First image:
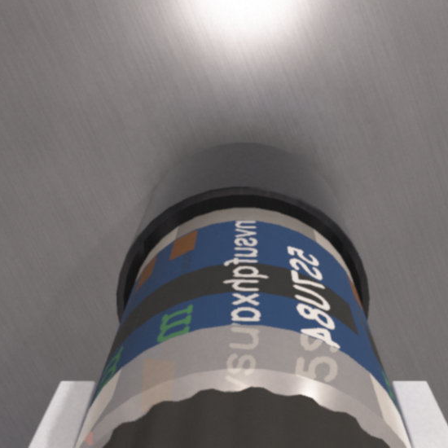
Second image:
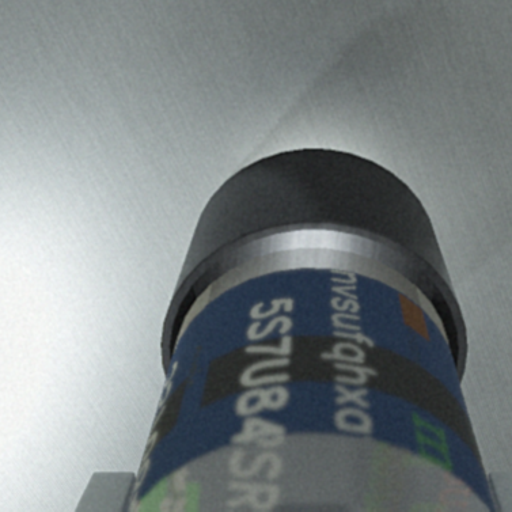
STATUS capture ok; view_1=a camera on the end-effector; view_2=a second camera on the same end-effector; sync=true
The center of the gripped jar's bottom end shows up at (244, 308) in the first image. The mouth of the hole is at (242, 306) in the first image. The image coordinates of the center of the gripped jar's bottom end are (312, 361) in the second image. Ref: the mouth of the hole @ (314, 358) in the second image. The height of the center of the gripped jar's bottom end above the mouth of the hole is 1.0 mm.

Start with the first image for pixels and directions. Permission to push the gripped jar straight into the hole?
Yes. It's lined up and straight, so guide it straight in.
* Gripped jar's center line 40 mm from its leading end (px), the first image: (243, 424)
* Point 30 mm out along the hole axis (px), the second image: (313, 469)
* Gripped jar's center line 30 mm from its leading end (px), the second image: (312, 473)
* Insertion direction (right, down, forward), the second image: [0.00, -0.39, 0.92]
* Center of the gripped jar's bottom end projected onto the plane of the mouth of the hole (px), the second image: (312, 358)
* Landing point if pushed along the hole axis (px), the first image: (244, 306)
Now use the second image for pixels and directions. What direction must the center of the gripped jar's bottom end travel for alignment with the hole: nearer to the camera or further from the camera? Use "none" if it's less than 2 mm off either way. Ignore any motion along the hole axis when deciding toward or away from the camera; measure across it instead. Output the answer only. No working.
none
